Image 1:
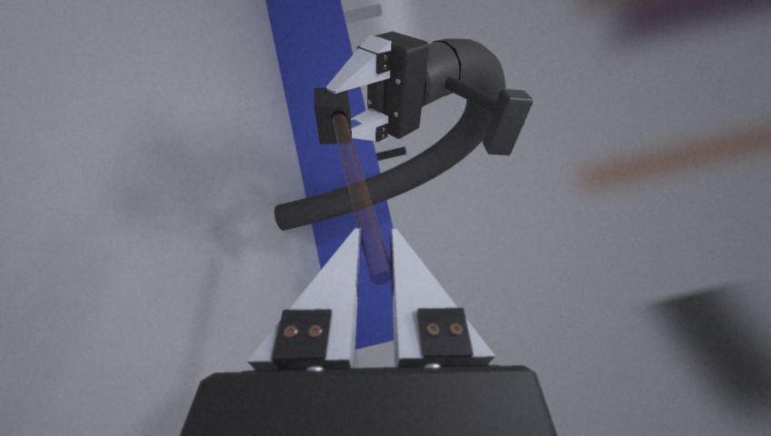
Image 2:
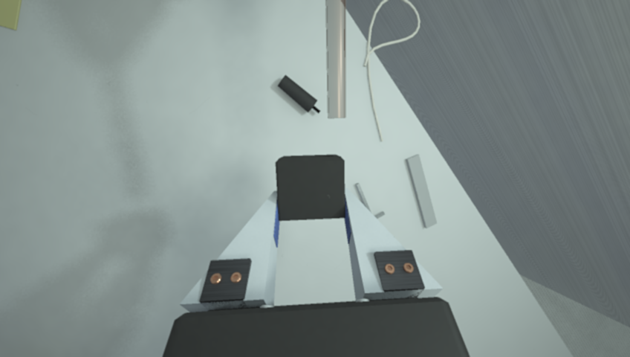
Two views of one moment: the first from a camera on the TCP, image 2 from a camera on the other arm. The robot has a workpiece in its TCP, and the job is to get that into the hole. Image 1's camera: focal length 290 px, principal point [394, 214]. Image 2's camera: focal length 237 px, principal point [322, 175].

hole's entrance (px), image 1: [338, 117]
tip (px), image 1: [339, 120]
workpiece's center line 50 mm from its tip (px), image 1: [349, 156]
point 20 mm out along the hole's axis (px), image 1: [340, 129]
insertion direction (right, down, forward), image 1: [-0.19, -0.70, 0.68]
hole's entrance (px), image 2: [322, 156]
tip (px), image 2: [336, 118]
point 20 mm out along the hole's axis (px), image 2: [321, 120]
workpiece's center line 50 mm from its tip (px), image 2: [335, 20]
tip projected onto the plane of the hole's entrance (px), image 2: [337, 155]
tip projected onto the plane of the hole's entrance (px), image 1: [337, 107]
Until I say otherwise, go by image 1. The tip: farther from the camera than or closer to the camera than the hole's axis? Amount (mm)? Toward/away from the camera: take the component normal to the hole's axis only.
closer, 8.8 mm
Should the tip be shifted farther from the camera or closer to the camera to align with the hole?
farther
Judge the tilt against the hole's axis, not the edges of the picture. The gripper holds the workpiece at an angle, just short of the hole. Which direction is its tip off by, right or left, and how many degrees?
Left, 4.0 degrees
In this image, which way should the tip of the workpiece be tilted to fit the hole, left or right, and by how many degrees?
Right, 4.0 degrees
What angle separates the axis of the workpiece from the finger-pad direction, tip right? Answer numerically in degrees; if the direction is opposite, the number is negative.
-12.8
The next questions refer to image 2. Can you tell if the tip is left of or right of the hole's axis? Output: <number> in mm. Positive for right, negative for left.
8.7
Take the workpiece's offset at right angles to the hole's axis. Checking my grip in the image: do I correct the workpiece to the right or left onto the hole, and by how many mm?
Left, 8.7 mm
